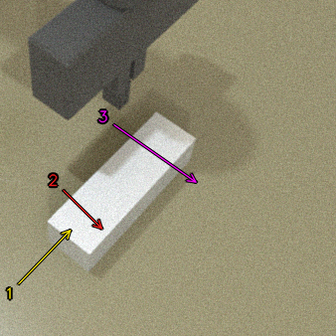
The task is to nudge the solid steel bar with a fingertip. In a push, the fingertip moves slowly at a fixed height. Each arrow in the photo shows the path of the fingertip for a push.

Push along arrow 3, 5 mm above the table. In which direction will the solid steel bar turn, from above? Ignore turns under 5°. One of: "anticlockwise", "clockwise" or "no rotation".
clockwise

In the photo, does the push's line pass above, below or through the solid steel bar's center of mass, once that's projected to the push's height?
Above it

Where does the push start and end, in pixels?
From (113, 124) to (195, 181)
